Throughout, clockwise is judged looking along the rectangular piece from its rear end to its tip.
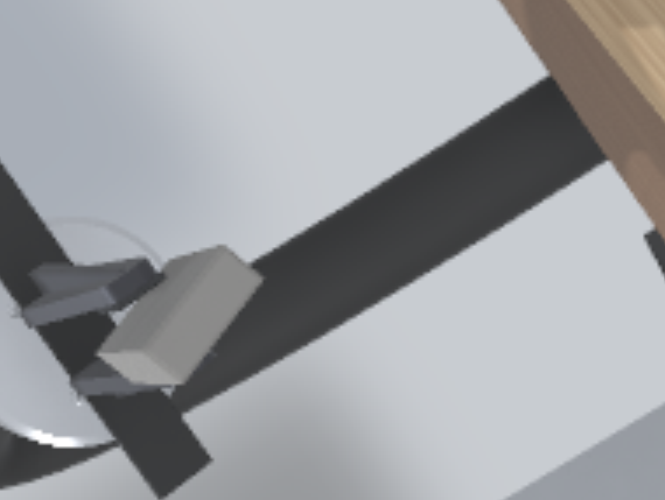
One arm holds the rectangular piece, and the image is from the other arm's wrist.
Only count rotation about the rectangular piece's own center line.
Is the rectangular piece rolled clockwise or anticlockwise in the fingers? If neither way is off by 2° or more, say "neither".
Clockwise
